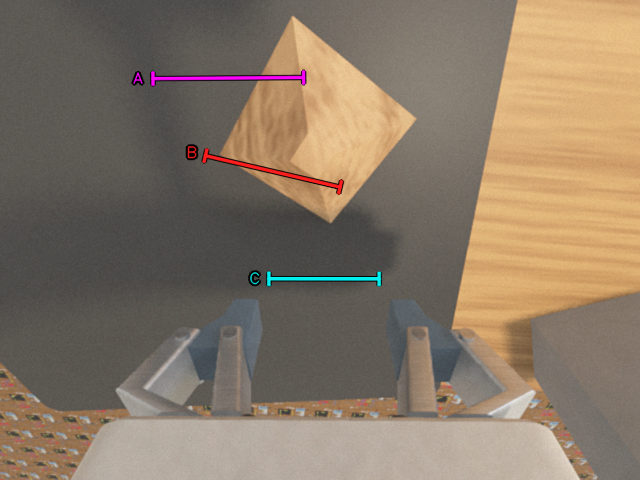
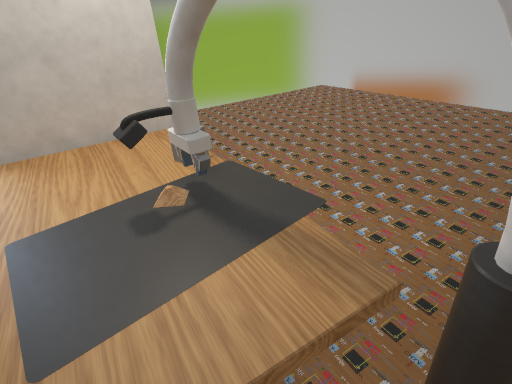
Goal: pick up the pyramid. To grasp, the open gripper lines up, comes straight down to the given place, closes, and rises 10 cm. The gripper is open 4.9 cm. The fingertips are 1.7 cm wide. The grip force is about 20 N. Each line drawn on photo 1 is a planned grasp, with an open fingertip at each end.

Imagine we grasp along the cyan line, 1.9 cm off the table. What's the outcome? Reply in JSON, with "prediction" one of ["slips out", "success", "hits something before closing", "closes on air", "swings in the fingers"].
{"prediction": "closes on air"}
